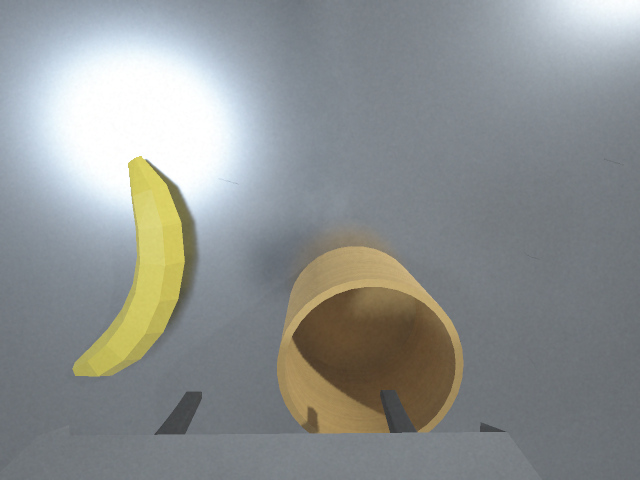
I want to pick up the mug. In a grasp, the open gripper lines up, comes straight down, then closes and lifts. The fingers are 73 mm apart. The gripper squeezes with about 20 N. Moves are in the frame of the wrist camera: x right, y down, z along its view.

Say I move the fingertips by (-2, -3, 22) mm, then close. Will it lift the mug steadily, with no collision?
Yes.

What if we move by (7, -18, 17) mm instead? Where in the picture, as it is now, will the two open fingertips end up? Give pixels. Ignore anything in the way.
(228, 340) and (389, 339)

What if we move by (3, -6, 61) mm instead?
(239, 342) and (369, 341)
